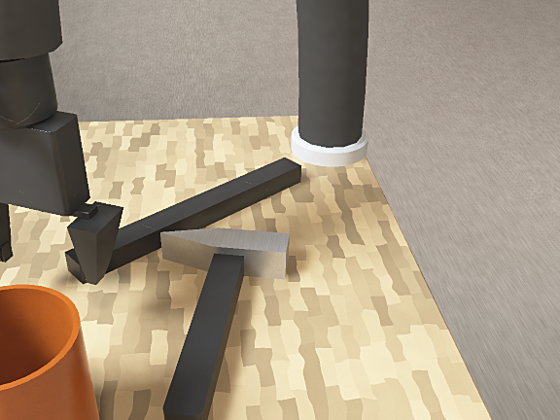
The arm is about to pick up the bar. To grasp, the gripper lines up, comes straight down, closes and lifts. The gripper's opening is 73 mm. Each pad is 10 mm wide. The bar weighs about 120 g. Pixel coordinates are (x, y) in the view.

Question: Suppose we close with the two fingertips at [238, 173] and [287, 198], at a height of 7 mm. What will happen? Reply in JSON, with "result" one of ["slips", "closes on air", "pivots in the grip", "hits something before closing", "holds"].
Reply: {"result": "holds"}
